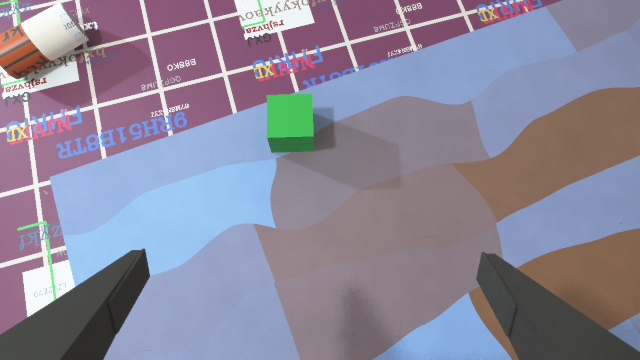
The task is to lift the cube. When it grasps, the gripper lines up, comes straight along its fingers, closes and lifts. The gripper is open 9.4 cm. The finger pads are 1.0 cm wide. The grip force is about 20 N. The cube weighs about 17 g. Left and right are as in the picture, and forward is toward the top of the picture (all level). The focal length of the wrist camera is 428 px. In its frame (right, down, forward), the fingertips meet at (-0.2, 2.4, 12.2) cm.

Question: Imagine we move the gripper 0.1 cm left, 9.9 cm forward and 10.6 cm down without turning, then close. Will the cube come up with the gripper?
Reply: Yes

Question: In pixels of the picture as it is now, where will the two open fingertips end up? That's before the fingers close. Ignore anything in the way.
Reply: (231, 102) and (393, 104)

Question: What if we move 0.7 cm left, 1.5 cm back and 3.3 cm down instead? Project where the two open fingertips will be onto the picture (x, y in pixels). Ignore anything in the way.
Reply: (157, 311) and (426, 313)

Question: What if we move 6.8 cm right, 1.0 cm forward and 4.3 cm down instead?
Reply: (369, 243) and (609, 246)

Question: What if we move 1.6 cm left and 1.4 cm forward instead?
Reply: (97, 212) and (419, 215)

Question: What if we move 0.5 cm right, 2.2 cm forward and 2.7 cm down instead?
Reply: (195, 206) and (457, 209)

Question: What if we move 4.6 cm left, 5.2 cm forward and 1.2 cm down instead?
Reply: (39, 110) and (316, 114)

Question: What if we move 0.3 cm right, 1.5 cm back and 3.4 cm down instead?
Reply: (189, 312) and (455, 314)

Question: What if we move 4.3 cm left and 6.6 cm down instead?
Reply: (104, 273) and (322, 275)

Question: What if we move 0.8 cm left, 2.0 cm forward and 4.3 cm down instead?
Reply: (174, 217) and (413, 219)
